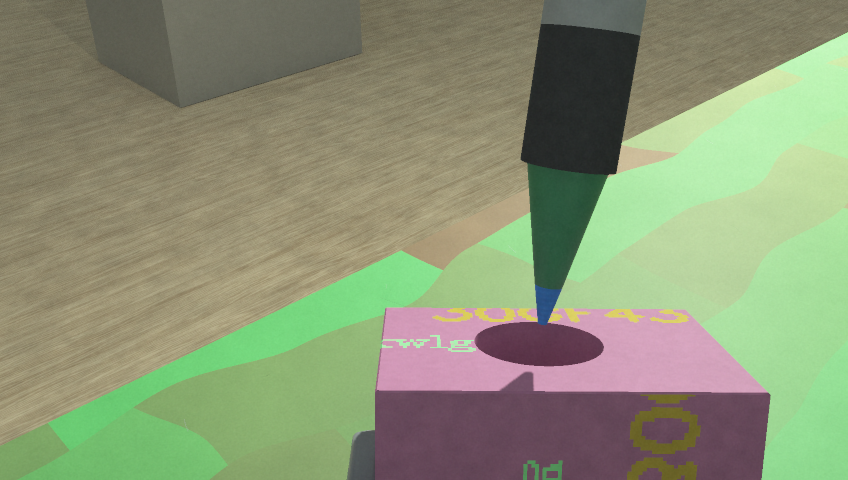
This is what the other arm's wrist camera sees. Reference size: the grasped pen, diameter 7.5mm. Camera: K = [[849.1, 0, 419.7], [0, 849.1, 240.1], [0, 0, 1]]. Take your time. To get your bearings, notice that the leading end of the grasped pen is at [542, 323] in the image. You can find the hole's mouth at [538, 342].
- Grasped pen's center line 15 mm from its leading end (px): [572, 141]
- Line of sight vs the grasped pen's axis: 73°
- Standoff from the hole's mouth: 3.1 mm
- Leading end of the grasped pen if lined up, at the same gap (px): [539, 308]
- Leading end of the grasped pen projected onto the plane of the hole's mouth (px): [540, 359]
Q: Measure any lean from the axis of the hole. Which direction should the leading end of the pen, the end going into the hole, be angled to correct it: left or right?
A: right
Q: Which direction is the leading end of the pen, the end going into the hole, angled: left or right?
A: left
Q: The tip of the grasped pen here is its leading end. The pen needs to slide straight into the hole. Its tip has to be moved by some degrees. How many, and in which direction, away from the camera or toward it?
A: 2 degrees, away from the camera.
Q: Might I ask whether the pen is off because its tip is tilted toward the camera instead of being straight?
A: Yes
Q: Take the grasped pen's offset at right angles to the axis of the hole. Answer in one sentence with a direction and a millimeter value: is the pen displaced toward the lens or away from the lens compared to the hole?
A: It is displaced 4.1 mm toward the lens.
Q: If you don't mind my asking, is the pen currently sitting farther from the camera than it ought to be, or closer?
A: closer
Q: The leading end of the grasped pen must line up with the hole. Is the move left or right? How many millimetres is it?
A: 0.3 mm left
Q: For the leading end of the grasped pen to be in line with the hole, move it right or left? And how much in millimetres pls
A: 0.3 mm left
